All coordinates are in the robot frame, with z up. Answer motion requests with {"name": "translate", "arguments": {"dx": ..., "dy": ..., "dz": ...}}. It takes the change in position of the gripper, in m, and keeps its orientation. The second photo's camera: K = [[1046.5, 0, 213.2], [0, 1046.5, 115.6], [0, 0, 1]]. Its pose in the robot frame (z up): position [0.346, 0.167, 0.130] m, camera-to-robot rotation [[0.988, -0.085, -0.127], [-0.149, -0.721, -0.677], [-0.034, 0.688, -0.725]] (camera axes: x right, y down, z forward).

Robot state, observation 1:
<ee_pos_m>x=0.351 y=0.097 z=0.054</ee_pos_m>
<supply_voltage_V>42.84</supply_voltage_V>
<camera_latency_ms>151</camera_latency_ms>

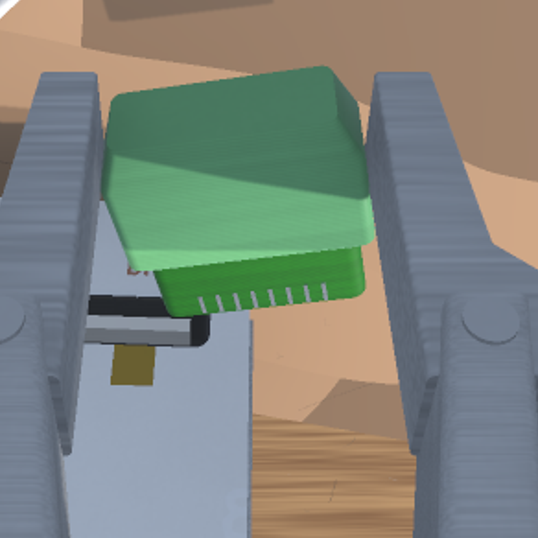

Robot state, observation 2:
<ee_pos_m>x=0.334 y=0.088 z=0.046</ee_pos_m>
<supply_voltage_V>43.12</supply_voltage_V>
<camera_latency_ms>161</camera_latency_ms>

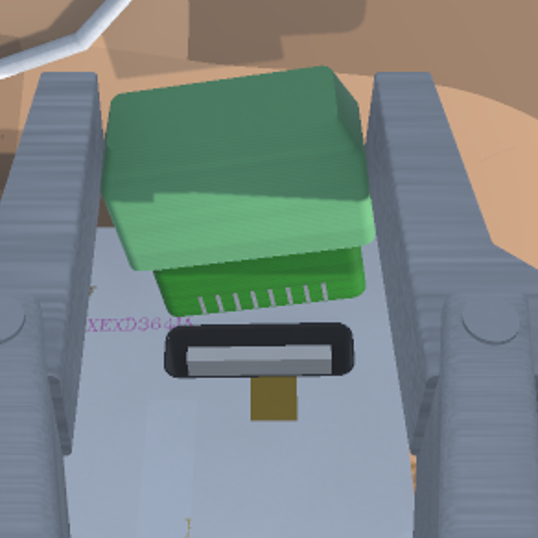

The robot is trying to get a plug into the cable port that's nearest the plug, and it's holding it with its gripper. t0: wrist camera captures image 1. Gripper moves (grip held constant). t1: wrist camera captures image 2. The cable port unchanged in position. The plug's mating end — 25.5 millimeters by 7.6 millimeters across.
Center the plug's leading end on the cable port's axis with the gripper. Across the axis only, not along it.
{"name": "translate", "arguments": {"dx": -0.002, "dy": 0.000, "dz": -0.002}}
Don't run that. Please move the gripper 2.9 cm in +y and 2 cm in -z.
{"name": "translate", "arguments": {"dx": 0.000, "dy": 0.029, "dz": -0.020}}
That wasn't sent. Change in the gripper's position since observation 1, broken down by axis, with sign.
x=-0.017 y=-0.009 z=-0.008
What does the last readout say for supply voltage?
43.12 V
